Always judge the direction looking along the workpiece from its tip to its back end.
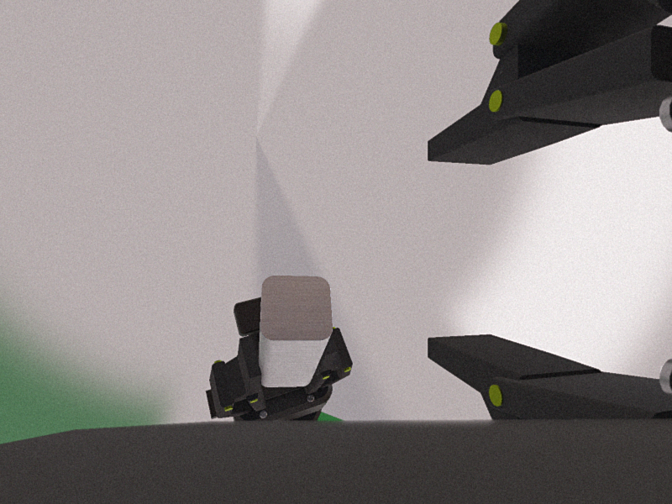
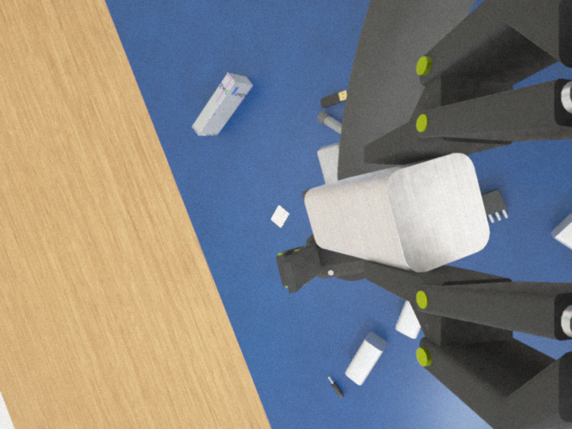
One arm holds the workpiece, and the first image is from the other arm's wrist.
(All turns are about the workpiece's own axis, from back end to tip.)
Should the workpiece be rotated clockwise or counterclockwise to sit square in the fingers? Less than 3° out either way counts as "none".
counterclockwise
